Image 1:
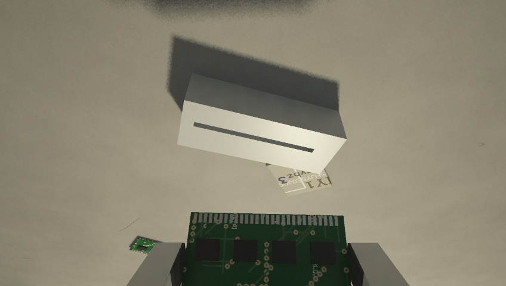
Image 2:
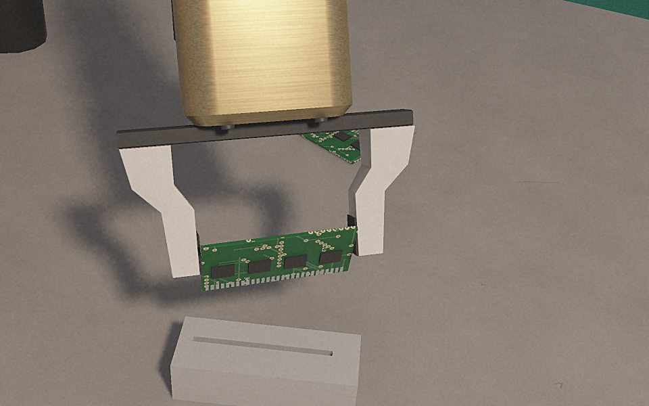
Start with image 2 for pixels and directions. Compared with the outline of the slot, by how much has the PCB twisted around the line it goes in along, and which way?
Anticlockwise, 19°.
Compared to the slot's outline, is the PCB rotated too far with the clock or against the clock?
against
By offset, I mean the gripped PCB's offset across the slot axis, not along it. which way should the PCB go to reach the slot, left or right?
left
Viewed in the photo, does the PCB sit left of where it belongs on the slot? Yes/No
No
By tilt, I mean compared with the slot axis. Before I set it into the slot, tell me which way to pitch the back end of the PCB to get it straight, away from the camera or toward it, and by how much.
Away from the camera by 16°
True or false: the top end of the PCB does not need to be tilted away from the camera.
False
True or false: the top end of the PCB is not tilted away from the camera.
True
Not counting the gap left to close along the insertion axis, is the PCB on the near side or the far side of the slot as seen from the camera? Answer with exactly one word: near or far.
near
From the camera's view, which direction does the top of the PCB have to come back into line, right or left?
Left
